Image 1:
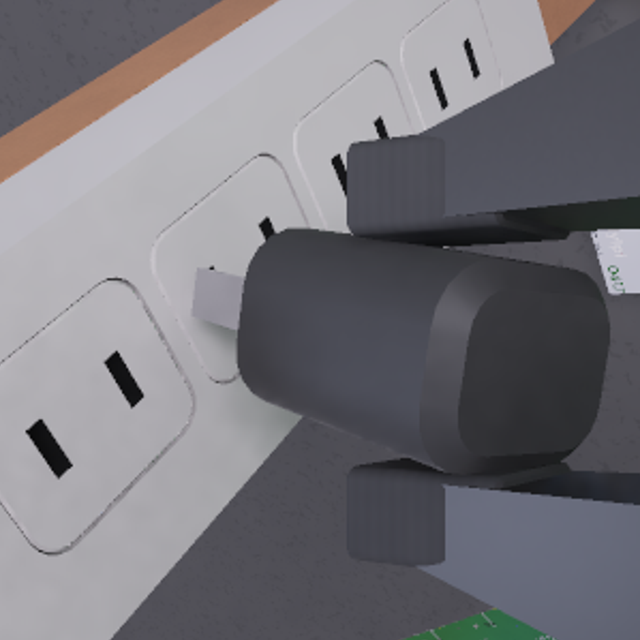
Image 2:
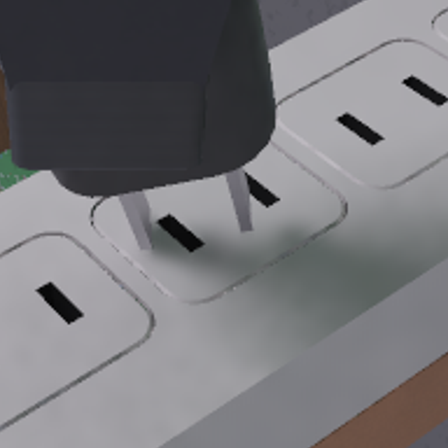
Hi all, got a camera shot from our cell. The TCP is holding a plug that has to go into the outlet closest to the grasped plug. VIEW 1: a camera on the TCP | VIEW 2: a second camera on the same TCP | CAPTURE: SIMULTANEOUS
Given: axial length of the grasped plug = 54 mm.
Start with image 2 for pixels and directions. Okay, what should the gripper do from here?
Tilt the plug's back end 12° right and 10° away from the camera, pivoting on its tip. Turn it 37° counterclockwise, as seen from its back end. Shift the plug 3 mm right and 4 mm away from the camera. Then slide it straight in.

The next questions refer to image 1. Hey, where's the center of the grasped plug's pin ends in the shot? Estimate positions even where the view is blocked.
[240, 295]

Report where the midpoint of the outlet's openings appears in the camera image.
[246, 266]

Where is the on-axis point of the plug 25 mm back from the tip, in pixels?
[354, 325]

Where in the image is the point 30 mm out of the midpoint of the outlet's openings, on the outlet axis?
[426, 262]

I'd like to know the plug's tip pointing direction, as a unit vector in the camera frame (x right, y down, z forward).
[-0.68, -0.18, 0.71]

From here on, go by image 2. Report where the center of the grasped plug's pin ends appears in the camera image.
[195, 221]

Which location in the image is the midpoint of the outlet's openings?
[218, 210]

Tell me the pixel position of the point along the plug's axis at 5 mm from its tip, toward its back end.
[187, 197]

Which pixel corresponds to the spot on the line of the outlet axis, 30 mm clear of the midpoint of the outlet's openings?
[227, 5]

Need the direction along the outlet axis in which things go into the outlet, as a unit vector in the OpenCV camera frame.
[0.04, 0.60, 0.80]

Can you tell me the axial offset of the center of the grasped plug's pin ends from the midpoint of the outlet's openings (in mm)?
2

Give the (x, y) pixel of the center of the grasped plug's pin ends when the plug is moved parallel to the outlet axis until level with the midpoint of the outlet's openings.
[195, 233]

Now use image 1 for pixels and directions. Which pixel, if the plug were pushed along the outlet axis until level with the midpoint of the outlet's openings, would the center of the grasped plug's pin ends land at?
[229, 295]
